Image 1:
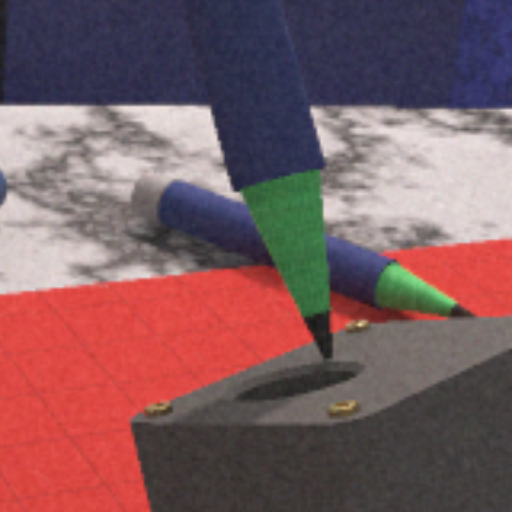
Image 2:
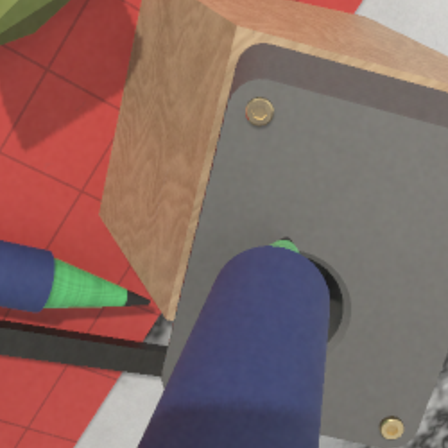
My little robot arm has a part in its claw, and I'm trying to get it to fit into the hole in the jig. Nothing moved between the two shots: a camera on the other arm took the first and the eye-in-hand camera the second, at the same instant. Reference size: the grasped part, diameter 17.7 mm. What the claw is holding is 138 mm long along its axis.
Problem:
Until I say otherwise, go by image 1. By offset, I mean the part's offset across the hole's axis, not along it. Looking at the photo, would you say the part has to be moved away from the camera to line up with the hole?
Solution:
No

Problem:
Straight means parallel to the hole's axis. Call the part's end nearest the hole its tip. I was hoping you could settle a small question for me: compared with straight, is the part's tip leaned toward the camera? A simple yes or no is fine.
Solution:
Yes

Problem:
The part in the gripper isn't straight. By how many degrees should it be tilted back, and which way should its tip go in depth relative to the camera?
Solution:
7°, tip away from the camera

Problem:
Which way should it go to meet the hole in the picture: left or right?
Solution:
Left

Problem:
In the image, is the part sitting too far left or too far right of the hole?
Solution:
Right

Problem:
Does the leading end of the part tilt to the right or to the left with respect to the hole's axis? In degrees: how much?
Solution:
2 degrees right
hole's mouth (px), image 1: [293, 381]
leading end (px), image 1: [328, 358]
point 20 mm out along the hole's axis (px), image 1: [266, 267]
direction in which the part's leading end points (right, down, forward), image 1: [0.24, 0.96, -0.15]
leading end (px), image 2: [286, 241]
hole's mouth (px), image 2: [285, 311]
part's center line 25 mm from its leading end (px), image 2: [275, 285]
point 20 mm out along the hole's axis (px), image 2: [286, 362]
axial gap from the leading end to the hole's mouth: 0.3 mm
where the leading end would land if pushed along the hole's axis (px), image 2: [286, 241]
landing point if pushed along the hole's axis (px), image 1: [328, 359]

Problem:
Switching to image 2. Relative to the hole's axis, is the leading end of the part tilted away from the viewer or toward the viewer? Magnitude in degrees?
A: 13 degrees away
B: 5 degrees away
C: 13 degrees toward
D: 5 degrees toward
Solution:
B

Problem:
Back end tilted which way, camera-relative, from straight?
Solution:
Toward the camera.

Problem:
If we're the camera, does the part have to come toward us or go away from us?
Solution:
away from us

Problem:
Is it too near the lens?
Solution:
Yes
